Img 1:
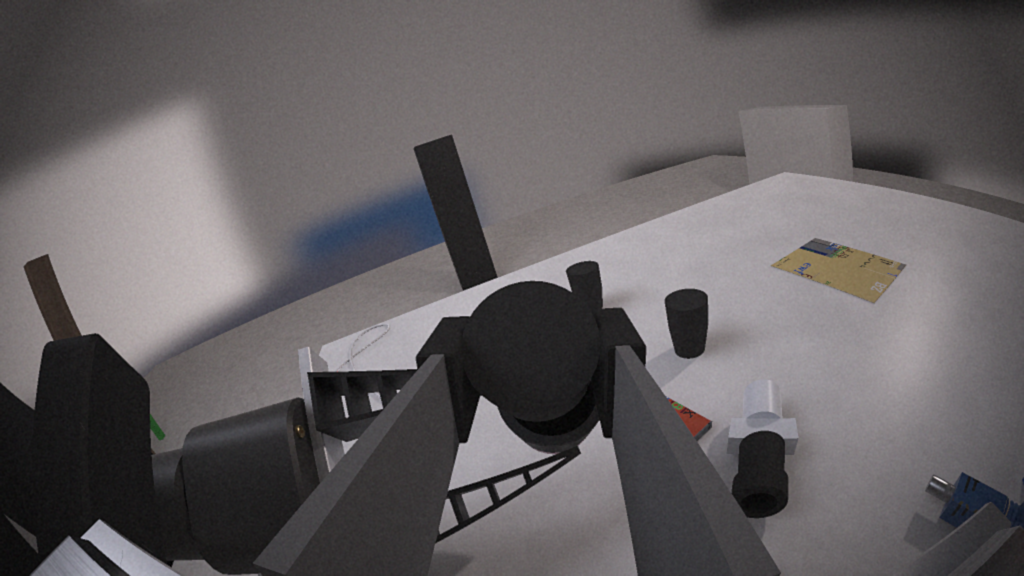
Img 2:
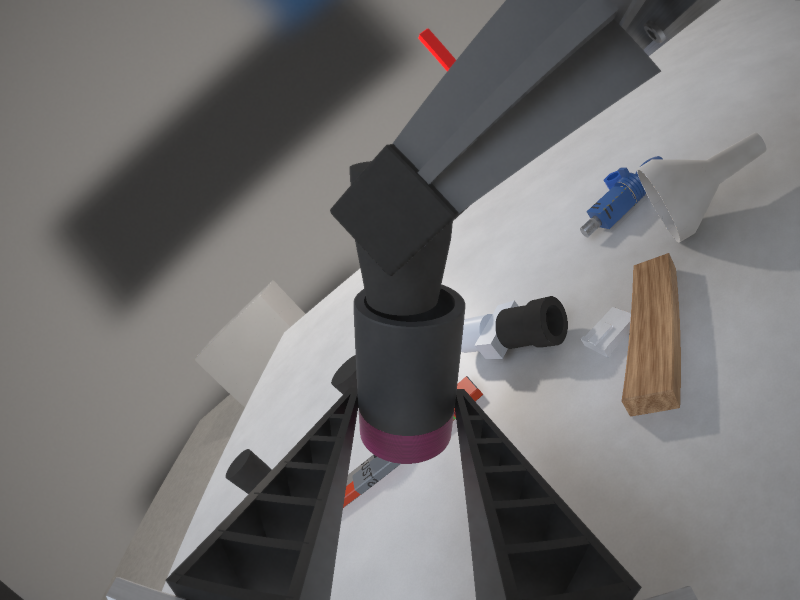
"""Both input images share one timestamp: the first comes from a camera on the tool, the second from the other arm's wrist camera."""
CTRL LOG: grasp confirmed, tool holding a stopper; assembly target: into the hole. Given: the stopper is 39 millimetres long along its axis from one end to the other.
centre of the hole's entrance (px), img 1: [551, 390]
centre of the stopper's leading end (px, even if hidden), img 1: [542, 384]
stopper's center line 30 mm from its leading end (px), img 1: [533, 355]
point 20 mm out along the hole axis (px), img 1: [549, 373]
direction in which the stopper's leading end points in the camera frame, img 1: [0.14, 0.45, 0.88]
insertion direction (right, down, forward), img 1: [0.12, 0.45, 0.88]
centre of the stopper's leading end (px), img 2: [402, 298]
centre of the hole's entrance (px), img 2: [409, 300]
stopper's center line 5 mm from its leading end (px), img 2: [402, 282]
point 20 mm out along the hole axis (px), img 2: [411, 236]
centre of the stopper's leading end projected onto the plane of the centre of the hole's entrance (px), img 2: [402, 302]
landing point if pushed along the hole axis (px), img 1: [542, 385]

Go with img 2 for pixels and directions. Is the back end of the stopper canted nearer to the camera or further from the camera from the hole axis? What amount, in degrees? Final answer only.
nearer, 1°

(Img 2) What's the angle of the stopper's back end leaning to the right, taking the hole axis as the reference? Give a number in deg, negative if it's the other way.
0

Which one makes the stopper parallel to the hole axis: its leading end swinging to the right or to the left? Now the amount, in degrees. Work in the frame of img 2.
0°

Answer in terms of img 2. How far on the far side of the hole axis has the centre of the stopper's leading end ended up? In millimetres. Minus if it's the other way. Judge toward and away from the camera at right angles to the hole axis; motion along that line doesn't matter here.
-2

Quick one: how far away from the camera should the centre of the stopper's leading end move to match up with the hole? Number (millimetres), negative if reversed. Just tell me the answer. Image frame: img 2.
2

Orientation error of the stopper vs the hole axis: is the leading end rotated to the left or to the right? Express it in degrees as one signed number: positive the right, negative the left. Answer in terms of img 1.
1

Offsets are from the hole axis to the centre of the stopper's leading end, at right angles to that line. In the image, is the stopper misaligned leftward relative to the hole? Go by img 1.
Yes

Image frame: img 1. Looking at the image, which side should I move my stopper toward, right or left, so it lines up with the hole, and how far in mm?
Right, 3 mm
